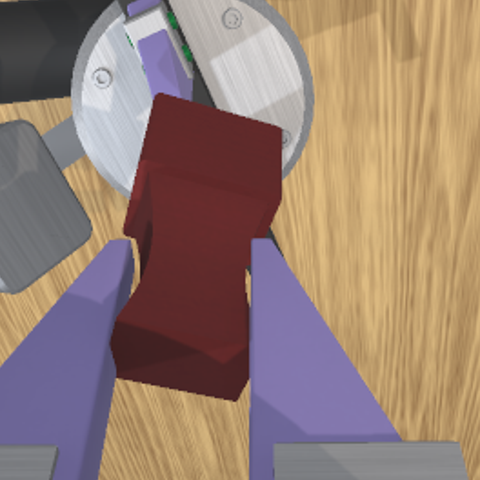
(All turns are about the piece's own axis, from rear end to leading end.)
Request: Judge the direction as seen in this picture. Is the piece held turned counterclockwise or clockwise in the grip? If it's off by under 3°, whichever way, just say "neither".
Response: clockwise
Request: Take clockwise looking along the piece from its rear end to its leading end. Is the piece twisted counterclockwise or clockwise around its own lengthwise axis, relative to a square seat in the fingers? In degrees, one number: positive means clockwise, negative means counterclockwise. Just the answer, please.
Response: +18
